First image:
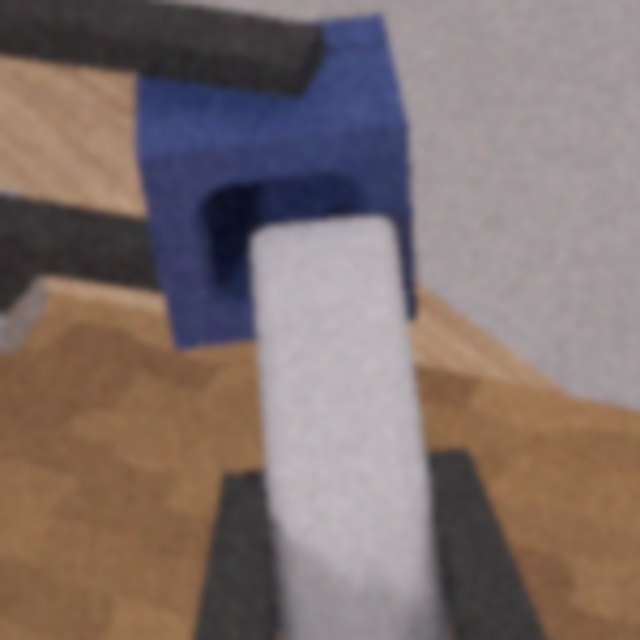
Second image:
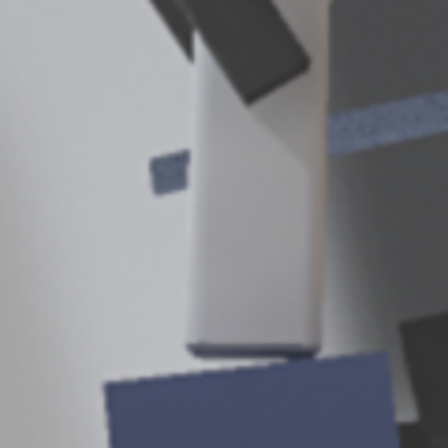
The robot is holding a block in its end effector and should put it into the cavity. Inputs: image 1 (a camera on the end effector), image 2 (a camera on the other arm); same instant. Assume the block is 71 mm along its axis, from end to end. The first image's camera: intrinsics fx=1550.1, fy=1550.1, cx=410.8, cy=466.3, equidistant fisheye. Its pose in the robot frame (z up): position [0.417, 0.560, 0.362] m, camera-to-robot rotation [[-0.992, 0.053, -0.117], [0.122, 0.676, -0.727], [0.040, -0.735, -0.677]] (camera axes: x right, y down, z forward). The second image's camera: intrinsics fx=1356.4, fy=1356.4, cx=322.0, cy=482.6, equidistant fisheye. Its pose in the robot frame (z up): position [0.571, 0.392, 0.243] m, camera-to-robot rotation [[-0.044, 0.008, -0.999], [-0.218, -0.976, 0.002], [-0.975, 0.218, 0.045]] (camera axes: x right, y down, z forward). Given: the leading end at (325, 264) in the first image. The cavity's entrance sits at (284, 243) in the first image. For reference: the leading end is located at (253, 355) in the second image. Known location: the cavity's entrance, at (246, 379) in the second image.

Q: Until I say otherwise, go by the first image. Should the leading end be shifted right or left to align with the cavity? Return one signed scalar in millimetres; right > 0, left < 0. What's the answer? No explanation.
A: -4
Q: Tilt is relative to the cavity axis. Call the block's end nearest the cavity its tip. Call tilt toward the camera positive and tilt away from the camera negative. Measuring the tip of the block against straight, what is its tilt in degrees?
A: +7°
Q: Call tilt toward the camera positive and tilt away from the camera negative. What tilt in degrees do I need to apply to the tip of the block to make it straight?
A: -7°
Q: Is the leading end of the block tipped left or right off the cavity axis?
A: Right
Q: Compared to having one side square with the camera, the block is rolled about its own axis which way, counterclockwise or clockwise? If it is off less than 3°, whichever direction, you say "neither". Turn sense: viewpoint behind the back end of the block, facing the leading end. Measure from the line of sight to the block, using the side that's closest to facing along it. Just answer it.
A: neither
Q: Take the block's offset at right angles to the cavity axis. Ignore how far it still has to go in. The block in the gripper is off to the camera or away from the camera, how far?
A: Away from the camera, 1 mm.
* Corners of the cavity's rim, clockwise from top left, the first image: (199, 194), (355, 174), (364, 289), (218, 307)
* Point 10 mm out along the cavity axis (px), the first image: (291, 299)
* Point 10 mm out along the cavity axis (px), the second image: (237, 297)
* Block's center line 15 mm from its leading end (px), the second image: (256, 235)
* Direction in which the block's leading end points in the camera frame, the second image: [-0.02, 1.00, 0.01]
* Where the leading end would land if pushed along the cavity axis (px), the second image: (256, 382)
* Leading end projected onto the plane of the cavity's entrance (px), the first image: (322, 245)
